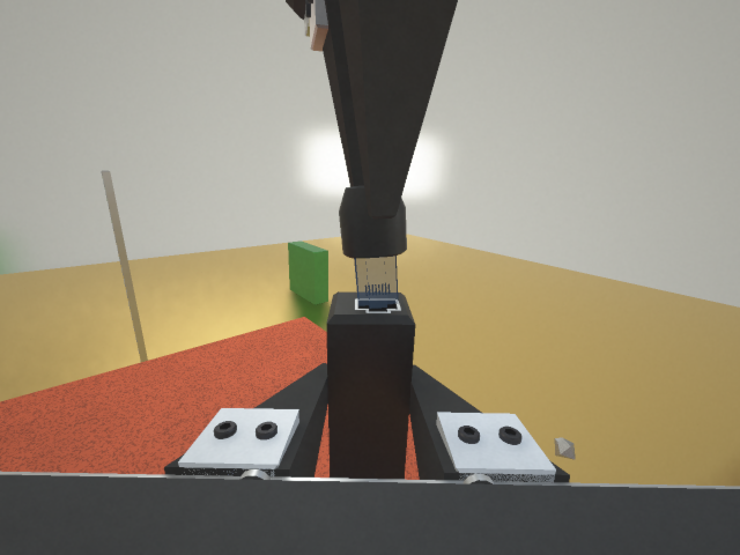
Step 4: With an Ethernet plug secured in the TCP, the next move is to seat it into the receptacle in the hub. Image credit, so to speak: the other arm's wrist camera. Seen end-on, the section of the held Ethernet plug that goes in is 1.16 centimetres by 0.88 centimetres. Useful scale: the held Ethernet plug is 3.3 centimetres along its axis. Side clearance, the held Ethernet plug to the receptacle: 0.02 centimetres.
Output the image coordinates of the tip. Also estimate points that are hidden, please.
(378, 300)
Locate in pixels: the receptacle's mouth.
(377, 304)
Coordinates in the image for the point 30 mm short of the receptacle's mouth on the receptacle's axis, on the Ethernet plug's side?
(380, 207)
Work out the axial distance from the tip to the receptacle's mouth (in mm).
3 mm
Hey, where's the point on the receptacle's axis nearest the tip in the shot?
(377, 295)
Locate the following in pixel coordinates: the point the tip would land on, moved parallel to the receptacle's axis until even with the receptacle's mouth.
(377, 310)
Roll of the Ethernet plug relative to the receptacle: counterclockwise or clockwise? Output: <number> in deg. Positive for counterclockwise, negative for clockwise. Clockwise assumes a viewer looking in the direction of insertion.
-2
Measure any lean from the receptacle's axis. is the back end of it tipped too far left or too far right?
left
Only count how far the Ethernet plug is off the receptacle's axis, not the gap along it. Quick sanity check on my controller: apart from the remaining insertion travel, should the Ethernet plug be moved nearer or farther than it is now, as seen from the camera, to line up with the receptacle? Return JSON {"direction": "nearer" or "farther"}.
{"direction": "farther"}
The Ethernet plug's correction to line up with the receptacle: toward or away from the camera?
Away
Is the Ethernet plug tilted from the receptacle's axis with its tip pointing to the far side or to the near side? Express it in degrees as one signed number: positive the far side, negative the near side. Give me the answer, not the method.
2
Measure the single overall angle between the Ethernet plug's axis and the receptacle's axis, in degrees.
6°
